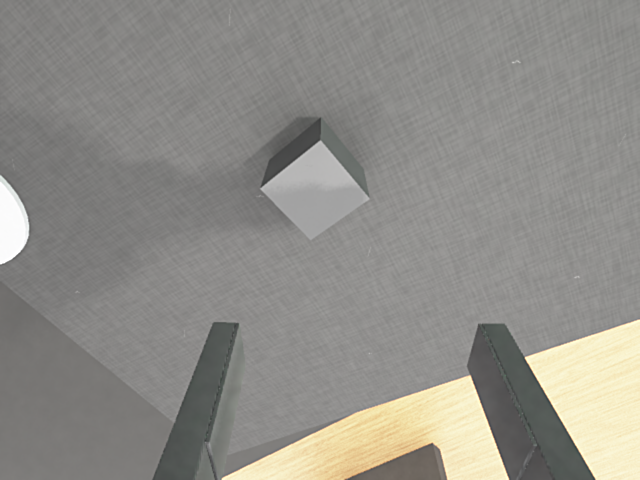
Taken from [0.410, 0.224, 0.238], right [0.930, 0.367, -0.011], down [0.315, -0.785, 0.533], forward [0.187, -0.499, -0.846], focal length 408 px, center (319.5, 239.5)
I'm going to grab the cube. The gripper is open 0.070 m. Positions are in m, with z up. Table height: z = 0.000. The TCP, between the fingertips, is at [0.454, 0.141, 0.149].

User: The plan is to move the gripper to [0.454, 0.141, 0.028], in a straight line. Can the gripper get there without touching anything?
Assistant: No

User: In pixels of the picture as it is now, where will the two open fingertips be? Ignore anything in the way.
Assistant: [279, 181] and [405, 181]

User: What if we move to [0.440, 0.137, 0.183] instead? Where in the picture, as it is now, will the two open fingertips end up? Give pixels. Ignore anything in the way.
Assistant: [156, 447] and [456, 449]

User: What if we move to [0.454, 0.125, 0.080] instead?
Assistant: [258, 256] and [408, 256]
